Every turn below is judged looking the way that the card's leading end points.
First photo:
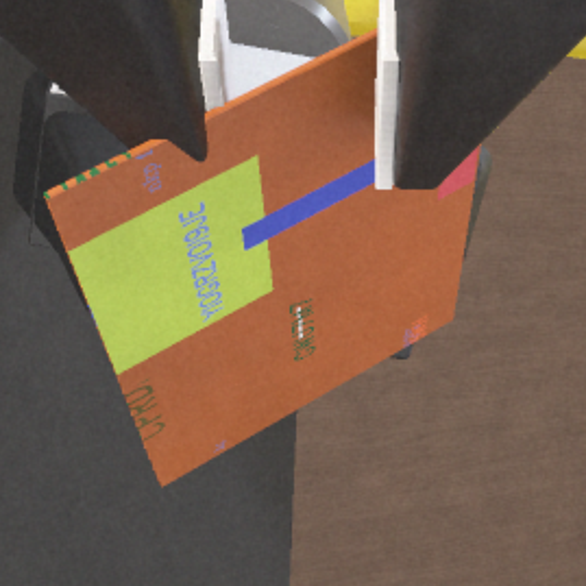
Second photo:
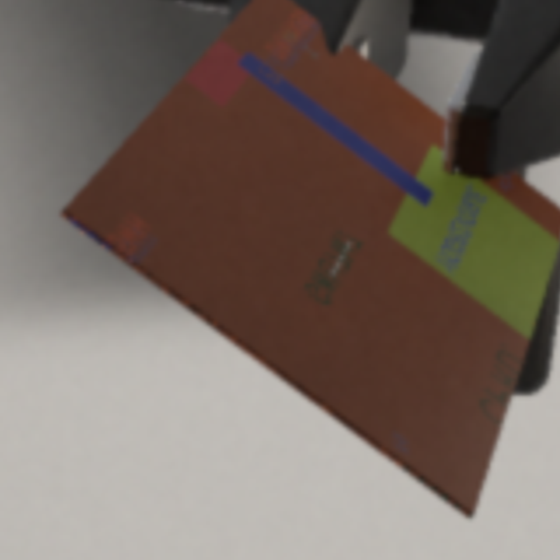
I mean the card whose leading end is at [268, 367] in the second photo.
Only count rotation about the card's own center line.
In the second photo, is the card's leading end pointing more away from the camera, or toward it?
Toward
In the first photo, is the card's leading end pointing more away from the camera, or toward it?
Away
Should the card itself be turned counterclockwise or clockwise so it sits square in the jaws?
Clockwise
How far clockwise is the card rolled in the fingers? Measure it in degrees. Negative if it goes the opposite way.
-32
